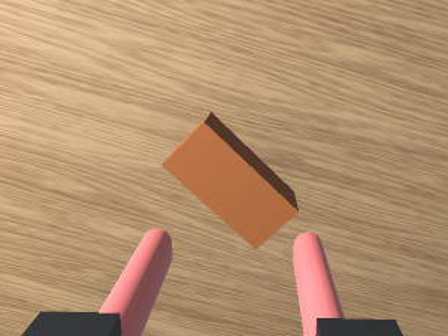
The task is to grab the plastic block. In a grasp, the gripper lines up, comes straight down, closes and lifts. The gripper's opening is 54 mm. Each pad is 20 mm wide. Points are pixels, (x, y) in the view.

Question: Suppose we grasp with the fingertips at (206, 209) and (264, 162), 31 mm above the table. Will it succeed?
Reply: Yes
